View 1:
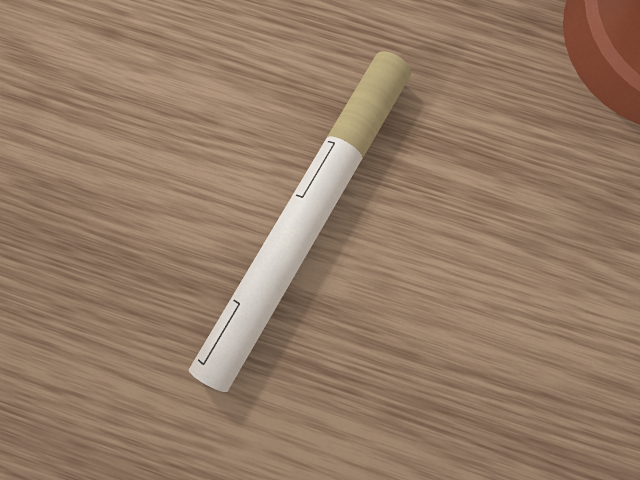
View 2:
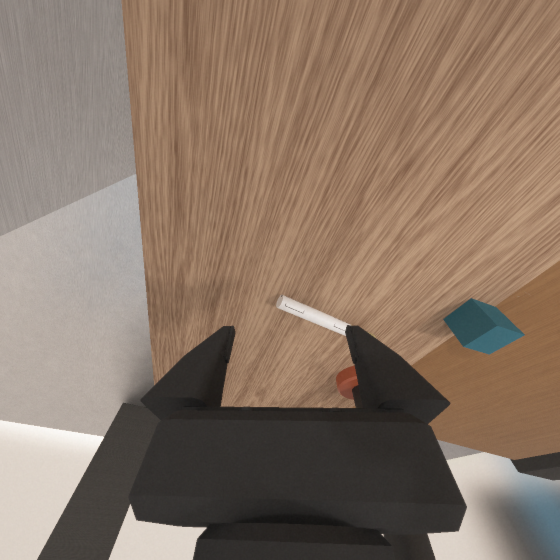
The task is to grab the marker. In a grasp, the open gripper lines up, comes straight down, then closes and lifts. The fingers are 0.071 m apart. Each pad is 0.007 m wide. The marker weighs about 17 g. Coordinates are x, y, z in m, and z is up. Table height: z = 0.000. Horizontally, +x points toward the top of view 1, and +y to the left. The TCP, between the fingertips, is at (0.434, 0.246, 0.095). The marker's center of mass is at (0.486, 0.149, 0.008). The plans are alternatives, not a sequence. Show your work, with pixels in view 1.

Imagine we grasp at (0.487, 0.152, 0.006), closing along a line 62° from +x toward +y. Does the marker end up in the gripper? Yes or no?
Open fingertips: (220, 171) and (383, 255)
Their height above the table: 0.006 m
Way in: clear.
The fingers overlap it by 0.010 m from their tips.
Width at the pads: 0.015 m
Once gripped, the pads press on it head-on.
Weight: about 17 g
Center of mass: (306, 213), 0.000 m horizontally from the middle of where it's gripped
The pads can hold that.
Answer: Yes

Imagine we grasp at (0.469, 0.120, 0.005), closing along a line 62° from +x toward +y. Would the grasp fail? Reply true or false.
Open fingertips: (300, 218) and (468, 304)
Their height above the table: 0.005 m
Way in: a finger hits the marker at (294, 219).
Answer: true
